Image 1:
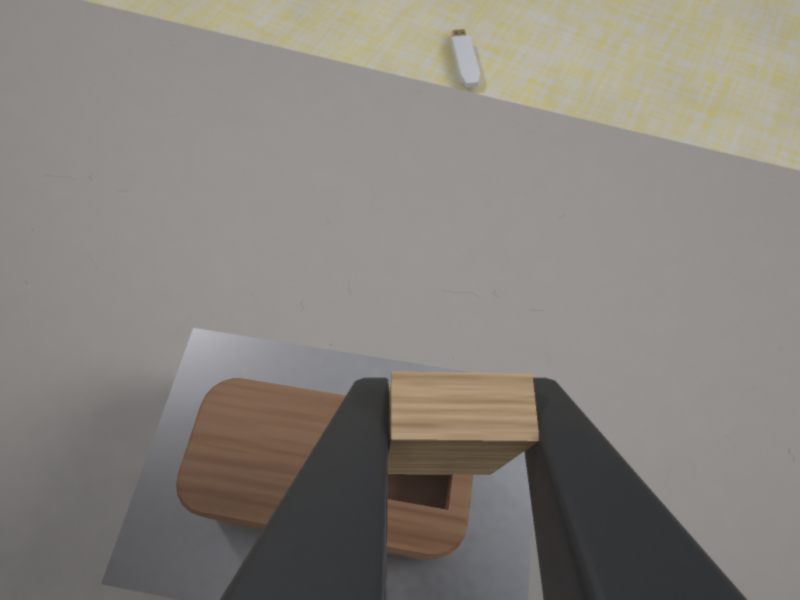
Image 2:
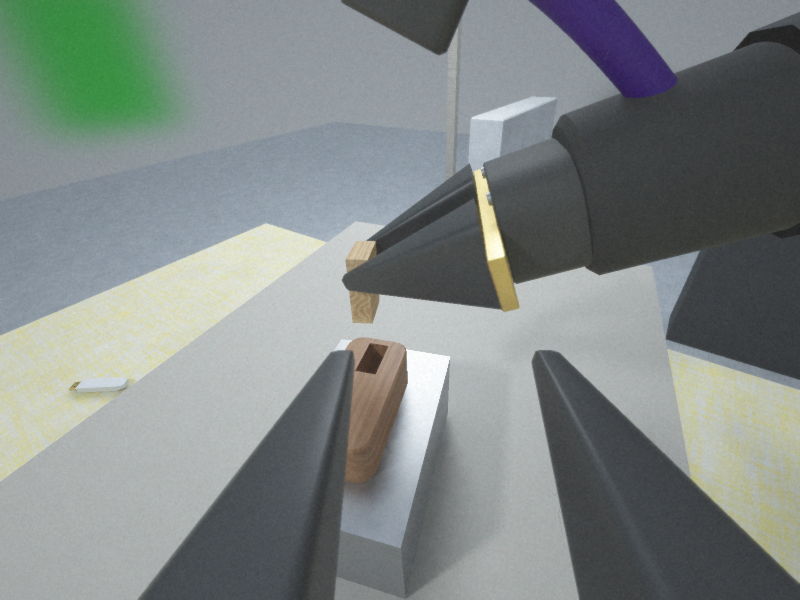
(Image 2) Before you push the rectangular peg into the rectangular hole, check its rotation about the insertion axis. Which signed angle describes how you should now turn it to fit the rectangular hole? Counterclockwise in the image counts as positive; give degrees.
-9.6°

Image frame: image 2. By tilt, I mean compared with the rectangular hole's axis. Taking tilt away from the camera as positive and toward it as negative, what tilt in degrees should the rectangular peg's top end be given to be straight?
-2.8°

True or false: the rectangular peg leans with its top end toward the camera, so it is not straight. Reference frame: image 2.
False

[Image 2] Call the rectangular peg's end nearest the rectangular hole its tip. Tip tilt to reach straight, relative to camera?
2.8° away from the camera.

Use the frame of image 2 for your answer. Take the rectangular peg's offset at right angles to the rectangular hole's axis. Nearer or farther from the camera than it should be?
farther

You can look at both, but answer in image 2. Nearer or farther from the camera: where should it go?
nearer
